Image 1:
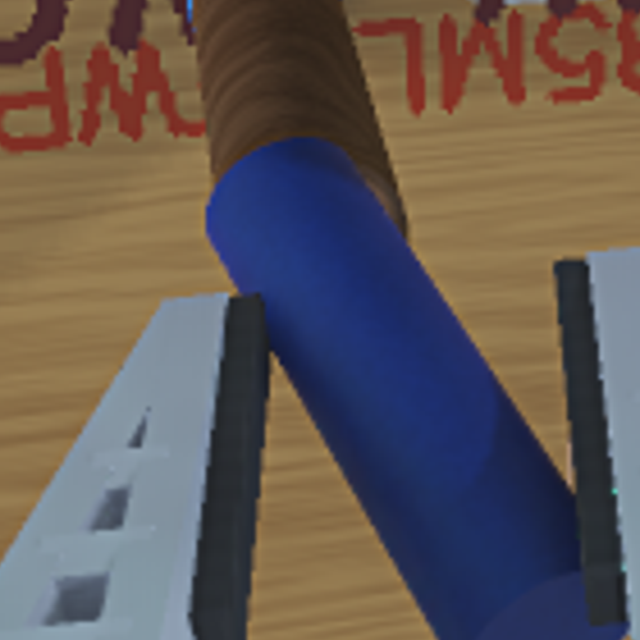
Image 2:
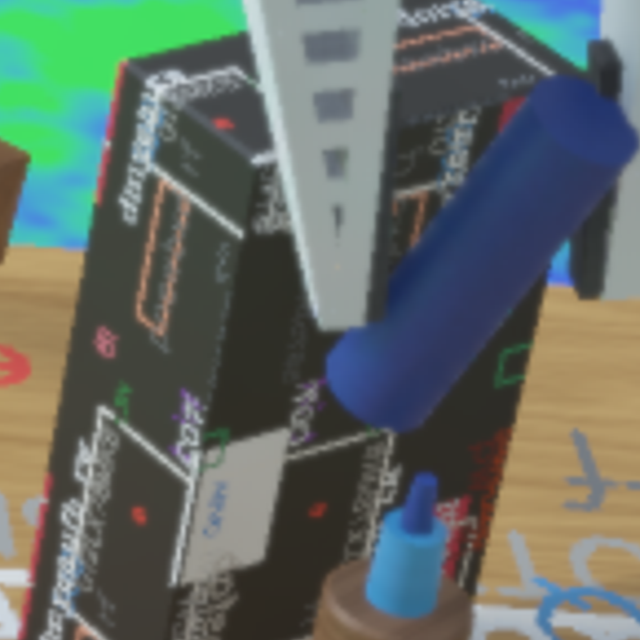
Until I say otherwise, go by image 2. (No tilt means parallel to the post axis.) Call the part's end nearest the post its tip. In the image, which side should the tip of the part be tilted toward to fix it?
Right

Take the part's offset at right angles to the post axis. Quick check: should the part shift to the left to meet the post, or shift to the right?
It should shift to the right.

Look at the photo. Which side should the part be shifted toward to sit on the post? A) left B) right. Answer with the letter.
B

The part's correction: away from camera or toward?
Toward the camera.

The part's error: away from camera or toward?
Away from the camera.

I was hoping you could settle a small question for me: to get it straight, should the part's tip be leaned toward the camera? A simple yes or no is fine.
Yes
